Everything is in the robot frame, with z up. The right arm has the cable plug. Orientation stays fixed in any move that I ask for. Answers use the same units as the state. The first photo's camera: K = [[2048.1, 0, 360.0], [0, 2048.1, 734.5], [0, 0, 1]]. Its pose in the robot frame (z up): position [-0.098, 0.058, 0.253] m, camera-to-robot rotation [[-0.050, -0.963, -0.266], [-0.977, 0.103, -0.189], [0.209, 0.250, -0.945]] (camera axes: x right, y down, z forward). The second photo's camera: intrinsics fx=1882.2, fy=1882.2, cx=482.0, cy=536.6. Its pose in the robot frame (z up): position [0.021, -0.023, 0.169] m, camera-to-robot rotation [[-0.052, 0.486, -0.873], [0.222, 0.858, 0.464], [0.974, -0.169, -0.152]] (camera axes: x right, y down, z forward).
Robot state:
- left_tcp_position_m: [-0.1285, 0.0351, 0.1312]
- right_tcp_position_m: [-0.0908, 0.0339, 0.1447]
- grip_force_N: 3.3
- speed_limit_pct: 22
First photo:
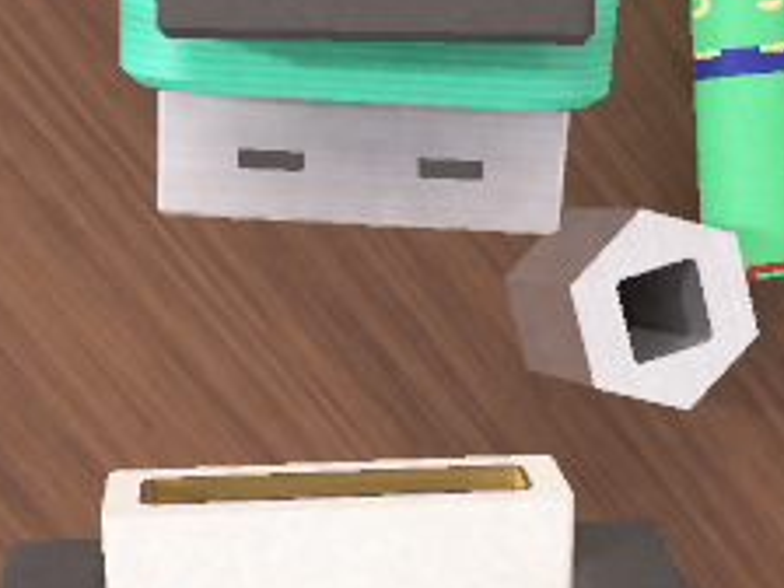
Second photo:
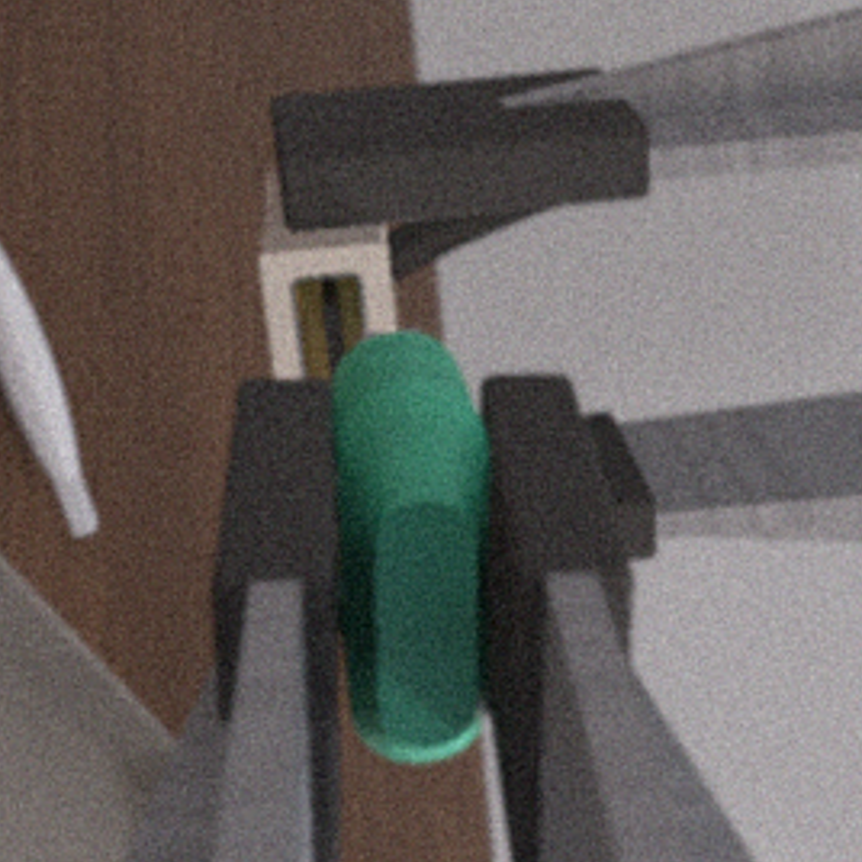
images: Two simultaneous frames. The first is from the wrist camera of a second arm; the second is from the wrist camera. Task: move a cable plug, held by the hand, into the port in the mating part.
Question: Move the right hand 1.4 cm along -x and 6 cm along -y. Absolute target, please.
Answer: [-0.1048, -0.0261, 0.1447]
